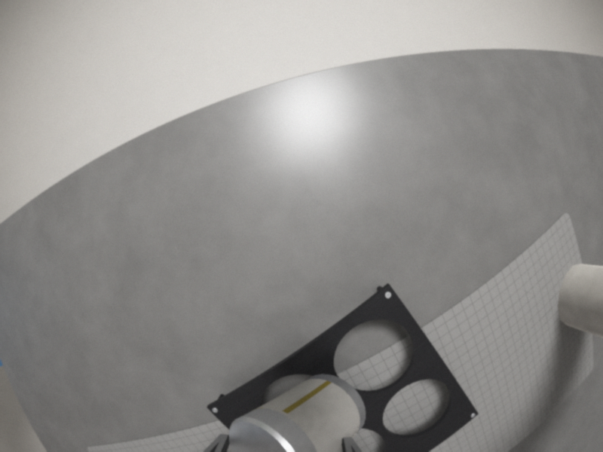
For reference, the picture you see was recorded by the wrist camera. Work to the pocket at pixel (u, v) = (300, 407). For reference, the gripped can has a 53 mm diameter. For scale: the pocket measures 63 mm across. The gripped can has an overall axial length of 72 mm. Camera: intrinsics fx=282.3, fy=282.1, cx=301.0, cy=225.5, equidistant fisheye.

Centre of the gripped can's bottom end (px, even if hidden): (331, 406)
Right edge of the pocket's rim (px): (340, 404)
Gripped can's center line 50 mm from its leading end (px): (287, 441)
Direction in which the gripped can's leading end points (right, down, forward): [0.58, 0.06, 0.81]
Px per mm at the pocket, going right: 1.3
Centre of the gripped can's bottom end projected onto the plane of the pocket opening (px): (329, 391)
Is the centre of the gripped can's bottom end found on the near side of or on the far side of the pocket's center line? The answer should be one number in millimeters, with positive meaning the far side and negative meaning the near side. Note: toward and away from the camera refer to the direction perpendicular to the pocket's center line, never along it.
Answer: -14.2
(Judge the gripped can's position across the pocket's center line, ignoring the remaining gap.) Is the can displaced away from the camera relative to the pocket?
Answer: No
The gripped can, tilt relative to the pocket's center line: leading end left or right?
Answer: Right
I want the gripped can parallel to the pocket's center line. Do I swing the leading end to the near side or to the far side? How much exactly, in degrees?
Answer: Near side, 4.9°
